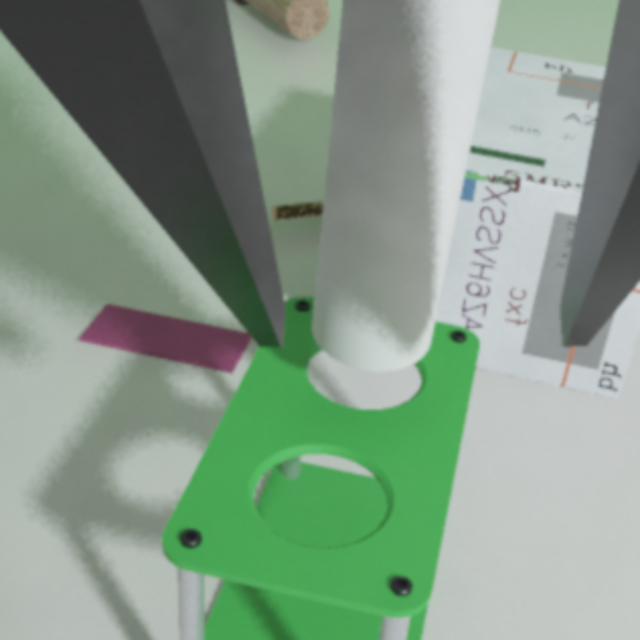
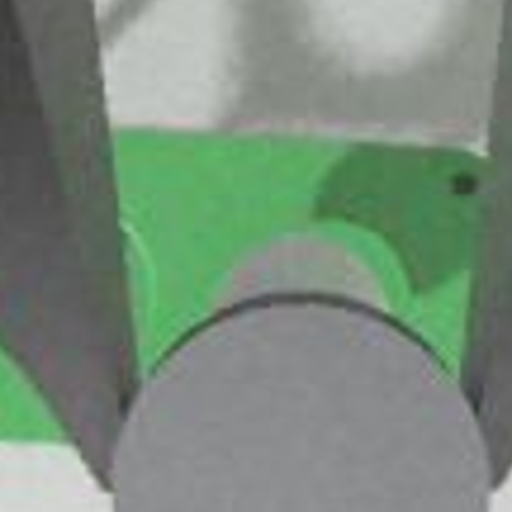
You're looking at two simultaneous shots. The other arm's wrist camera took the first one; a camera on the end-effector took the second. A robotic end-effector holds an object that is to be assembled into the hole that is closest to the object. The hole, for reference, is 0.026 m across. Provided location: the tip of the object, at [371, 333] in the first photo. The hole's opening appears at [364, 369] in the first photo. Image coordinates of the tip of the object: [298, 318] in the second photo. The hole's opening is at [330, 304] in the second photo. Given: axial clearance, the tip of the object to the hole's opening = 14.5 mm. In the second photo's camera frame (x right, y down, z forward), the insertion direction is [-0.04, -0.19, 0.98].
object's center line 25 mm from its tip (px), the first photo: [385, 238]
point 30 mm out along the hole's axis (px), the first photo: [378, 255]
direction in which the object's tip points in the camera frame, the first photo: [-0.10, 0.74, 0.67]
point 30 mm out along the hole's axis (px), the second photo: [355, 321]
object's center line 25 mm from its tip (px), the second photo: [298, 339]
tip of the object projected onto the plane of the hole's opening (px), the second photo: [289, 310]
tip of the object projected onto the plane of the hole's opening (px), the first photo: [364, 387]
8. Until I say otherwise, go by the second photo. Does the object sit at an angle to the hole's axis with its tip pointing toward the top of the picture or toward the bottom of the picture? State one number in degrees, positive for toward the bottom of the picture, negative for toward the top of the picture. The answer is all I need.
-1.5
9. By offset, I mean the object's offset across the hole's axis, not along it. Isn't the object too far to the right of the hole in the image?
No
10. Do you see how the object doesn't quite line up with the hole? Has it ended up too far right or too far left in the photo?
It's ended up too far left.
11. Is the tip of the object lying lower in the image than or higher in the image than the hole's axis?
lower
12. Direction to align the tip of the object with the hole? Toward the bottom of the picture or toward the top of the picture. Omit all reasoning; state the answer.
up
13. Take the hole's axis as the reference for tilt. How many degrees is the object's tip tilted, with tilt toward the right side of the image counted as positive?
5.8°
